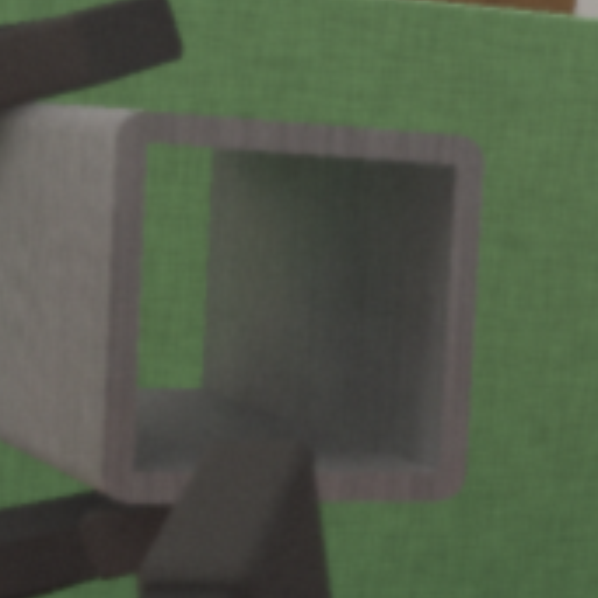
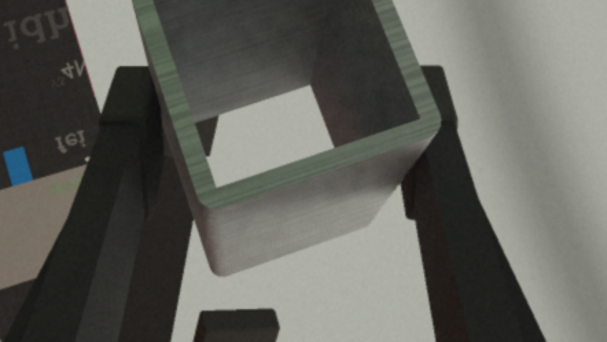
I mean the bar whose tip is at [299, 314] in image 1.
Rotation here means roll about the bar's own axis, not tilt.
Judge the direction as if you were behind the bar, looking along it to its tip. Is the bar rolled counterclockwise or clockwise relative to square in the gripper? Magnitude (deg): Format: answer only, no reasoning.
counterclockwise, 20°
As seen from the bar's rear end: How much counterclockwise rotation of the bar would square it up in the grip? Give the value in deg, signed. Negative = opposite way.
-20
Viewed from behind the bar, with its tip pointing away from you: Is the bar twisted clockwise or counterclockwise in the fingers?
counterclockwise
